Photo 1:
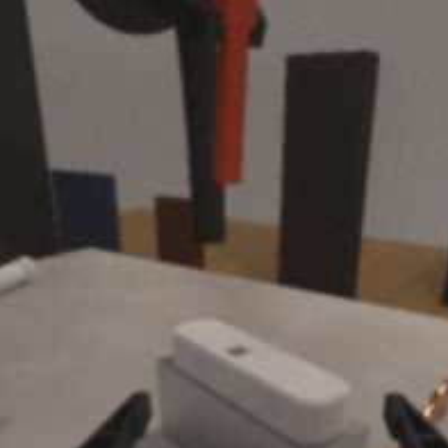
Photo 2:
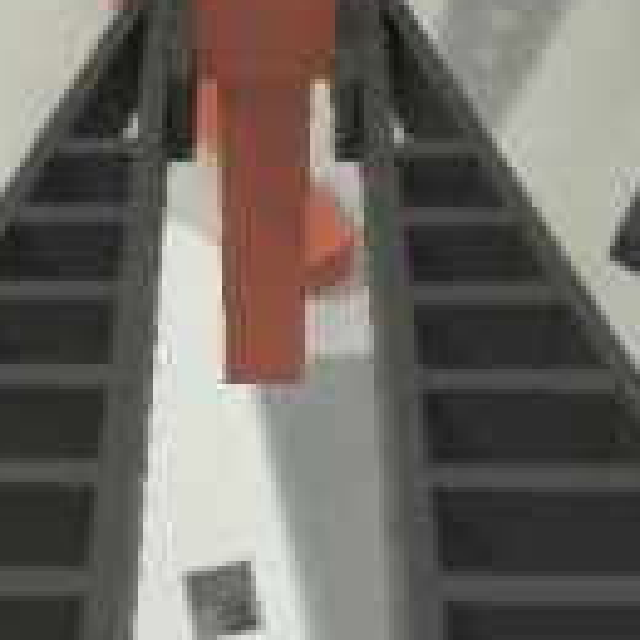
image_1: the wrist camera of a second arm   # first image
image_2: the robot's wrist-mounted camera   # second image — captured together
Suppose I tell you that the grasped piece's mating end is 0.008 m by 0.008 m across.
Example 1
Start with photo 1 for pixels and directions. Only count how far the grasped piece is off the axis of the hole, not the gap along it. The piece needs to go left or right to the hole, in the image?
Right
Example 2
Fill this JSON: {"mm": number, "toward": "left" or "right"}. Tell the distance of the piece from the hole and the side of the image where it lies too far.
{"mm": 4, "toward": "left"}
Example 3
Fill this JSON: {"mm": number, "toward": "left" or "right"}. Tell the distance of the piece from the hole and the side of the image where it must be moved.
{"mm": 4, "toward": "right"}
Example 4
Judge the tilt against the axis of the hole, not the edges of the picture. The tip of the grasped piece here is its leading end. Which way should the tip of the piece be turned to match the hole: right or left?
Right
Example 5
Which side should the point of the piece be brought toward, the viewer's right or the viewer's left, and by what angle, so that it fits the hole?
The viewer's right, 3°
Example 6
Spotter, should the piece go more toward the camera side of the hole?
No
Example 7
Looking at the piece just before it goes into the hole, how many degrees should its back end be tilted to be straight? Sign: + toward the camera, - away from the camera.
-5°
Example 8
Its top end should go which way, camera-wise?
Away from the camera.
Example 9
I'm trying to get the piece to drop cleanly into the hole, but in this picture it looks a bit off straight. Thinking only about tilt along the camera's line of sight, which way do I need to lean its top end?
Away from the camera
